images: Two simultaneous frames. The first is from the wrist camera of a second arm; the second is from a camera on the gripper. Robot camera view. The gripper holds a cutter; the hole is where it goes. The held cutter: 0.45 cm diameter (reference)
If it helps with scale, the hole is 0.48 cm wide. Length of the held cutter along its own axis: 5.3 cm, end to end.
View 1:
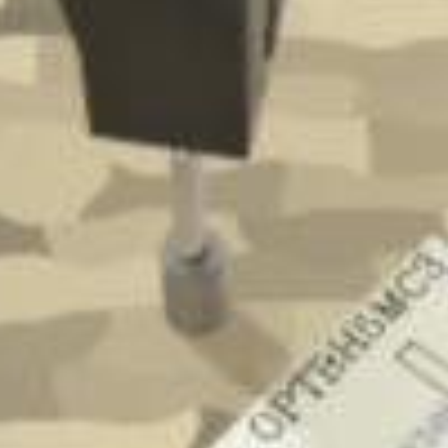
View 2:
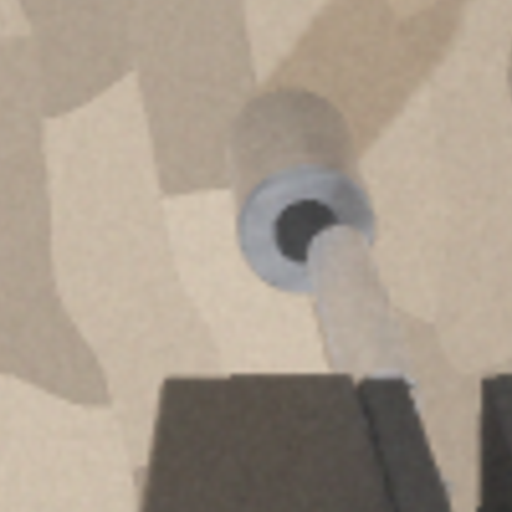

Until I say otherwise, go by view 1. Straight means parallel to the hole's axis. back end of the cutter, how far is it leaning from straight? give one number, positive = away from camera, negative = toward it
-1.6°

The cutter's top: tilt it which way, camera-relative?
Away from the camera.

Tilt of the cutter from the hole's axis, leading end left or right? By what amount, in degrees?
Left, 2.1 deg

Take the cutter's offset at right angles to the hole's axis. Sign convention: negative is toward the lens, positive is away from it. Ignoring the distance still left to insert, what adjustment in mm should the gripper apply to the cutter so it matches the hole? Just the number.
1.8
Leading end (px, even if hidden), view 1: (187, 247)
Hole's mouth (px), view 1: (192, 250)
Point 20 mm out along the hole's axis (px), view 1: (187, 165)
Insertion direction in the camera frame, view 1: [-0.01, 0.59, 0.81]
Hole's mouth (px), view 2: (307, 232)
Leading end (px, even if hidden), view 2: (338, 254)
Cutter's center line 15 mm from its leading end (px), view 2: (367, 346)
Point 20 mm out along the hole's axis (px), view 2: (336, 365)
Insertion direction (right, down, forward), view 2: [-0.02, -0.20, 0.98]
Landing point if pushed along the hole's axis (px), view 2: (333, 235)
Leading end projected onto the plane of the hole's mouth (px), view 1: (188, 260)
